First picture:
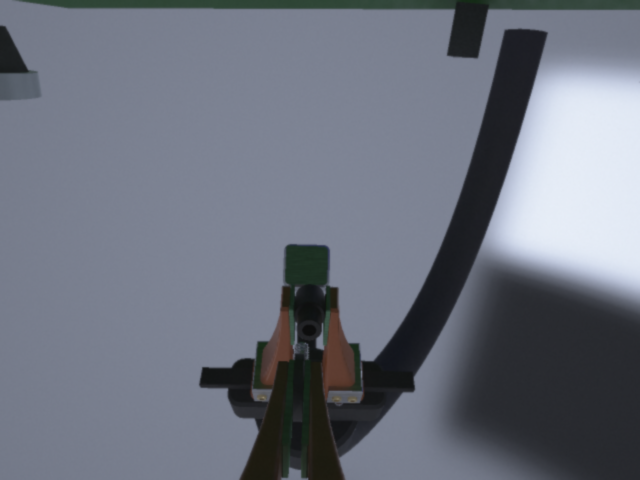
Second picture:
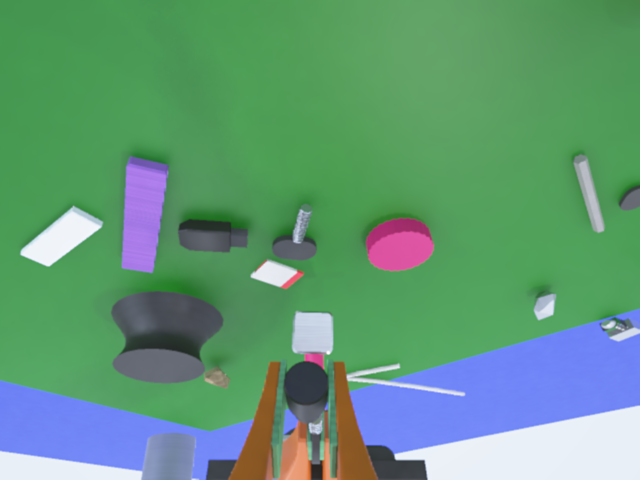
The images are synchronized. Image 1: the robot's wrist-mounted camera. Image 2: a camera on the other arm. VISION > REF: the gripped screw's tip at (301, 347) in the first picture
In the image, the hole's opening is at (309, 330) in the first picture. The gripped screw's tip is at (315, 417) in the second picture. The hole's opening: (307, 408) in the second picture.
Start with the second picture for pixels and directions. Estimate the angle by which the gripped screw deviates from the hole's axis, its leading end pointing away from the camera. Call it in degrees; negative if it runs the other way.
0.3
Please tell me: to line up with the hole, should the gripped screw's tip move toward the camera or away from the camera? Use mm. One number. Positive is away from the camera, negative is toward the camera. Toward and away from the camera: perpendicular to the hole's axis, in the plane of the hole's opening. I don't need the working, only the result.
0.1
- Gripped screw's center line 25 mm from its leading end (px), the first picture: (298, 402)
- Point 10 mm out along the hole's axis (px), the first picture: (308, 347)
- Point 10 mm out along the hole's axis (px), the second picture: (308, 417)
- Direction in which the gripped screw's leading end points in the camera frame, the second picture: [0.00, -0.62, -0.78]
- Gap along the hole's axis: 10.2 mm
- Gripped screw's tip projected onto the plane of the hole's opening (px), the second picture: (315, 408)
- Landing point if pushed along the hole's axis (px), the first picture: (302, 330)
